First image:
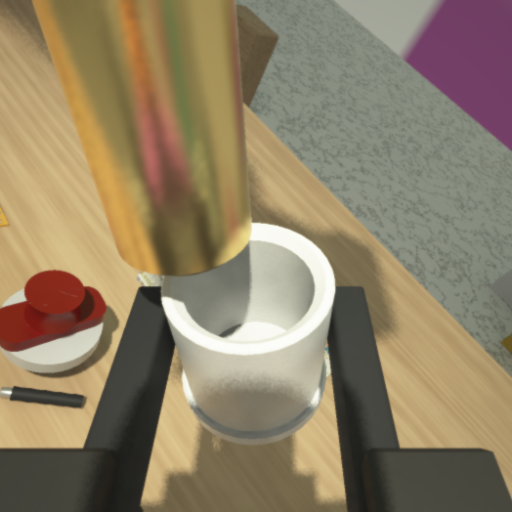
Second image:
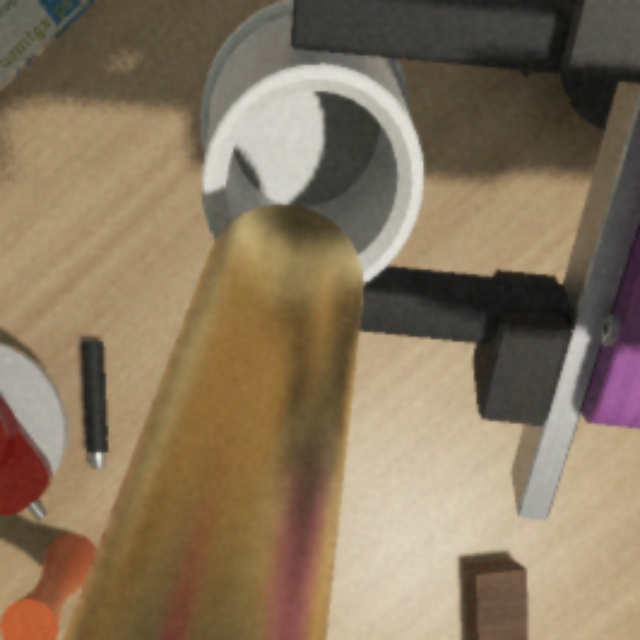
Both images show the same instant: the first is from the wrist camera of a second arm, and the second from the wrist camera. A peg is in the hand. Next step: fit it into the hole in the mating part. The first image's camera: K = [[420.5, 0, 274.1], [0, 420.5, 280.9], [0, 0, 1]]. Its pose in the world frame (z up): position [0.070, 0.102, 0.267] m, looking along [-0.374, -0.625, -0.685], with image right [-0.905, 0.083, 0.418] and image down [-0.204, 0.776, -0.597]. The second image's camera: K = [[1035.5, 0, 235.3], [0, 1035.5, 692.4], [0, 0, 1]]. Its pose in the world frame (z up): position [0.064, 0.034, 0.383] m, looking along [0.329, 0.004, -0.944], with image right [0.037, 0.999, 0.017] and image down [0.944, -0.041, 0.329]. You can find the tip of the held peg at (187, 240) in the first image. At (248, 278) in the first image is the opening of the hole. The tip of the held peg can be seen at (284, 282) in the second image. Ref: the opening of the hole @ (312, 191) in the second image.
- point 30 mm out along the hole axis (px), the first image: (238, 137)
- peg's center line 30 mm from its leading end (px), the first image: (152, 67)
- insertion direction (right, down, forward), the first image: [0.00, 0.66, 0.75]
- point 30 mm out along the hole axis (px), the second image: (321, 269)
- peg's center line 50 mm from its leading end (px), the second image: (243, 455)
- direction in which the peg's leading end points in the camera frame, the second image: [0.13, -0.70, 0.70]
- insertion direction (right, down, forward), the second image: [0.01, -0.69, 0.72]
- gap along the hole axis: 7.0 mm
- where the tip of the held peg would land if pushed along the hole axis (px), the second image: (283, 264)
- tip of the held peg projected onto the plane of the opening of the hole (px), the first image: (192, 265)
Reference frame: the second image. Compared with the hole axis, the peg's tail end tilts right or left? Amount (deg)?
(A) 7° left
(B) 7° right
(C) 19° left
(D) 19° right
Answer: A
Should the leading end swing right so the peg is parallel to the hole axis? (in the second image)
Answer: no
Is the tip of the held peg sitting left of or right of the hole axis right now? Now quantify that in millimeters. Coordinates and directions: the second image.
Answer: left, 5.4 mm
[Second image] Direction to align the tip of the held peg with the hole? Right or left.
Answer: right
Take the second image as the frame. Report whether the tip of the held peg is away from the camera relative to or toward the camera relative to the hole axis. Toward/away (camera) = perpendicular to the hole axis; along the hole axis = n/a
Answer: away
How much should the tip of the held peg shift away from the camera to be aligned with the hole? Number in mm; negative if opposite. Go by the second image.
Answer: -10.6
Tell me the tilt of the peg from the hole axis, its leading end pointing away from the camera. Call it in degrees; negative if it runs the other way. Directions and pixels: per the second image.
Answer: 0
